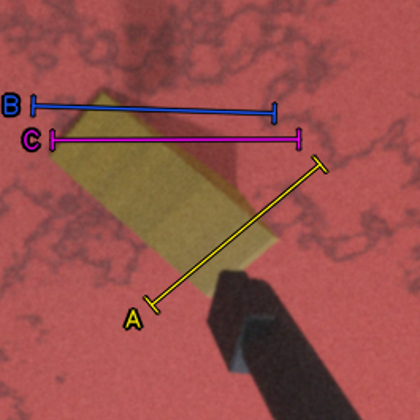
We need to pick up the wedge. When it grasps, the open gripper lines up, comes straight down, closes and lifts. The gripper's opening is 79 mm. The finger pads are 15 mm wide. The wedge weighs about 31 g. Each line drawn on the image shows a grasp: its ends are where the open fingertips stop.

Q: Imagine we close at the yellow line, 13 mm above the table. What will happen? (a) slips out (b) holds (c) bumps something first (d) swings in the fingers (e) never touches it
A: b
